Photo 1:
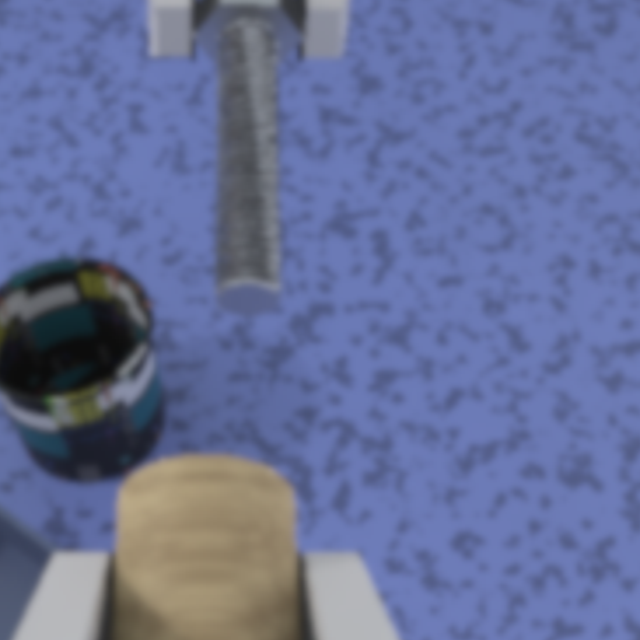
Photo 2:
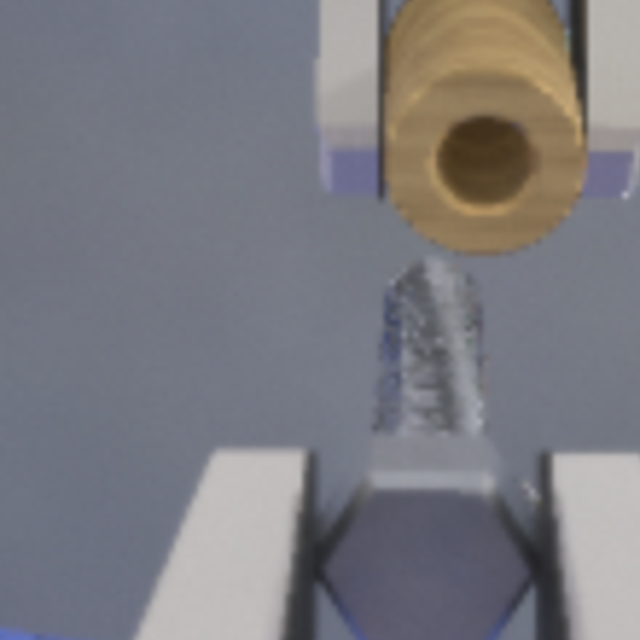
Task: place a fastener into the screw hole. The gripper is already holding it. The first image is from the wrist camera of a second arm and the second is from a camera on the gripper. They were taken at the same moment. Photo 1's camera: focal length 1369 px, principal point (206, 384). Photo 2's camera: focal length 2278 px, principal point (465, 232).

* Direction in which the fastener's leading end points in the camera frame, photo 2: [0.00, -0.32, 0.95]
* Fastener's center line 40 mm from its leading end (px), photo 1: (248, 38)
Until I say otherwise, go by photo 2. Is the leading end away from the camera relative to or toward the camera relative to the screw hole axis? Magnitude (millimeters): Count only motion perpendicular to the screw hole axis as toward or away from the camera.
Away, 0.7 mm
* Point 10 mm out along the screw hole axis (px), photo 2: (487, 209)
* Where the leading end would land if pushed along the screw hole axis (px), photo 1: (252, 501)
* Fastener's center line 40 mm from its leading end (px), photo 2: (427, 524)
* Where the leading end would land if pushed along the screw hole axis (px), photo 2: (431, 174)
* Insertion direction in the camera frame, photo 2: [-0.02, -0.41, 0.91]
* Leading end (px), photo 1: (247, 300)
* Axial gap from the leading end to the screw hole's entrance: 26.7 mm
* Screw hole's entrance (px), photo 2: (484, 165)
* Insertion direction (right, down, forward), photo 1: [0.00, 0.83, -0.56]
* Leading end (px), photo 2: (433, 303)
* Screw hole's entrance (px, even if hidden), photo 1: (206, 497)
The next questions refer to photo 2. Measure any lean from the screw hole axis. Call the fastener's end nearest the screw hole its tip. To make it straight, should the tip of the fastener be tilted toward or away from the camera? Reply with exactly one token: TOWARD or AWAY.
TOWARD
